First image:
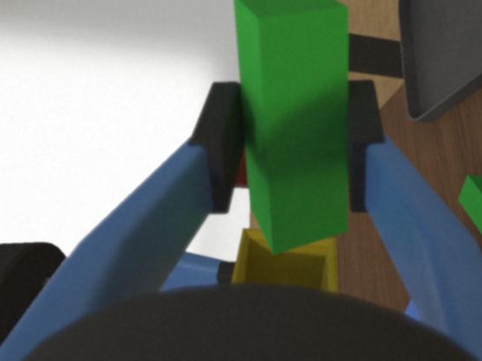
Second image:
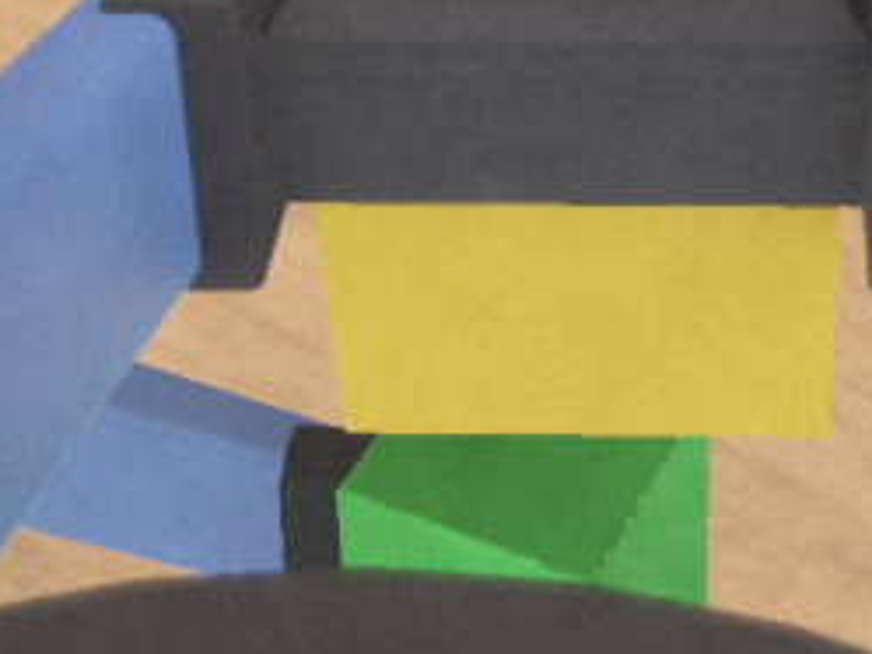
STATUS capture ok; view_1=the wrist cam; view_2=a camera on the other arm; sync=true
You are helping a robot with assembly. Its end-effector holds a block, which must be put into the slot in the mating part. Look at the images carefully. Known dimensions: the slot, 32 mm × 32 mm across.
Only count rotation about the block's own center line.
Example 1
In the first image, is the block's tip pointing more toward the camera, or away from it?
away

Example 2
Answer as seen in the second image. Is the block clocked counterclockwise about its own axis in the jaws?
no

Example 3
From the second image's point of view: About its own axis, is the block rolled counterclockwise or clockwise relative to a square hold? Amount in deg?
clockwise, 23°

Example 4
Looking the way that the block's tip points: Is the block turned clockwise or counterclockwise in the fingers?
counterclockwise

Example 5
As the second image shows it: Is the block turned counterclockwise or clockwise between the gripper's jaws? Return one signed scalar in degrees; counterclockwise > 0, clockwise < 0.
-23
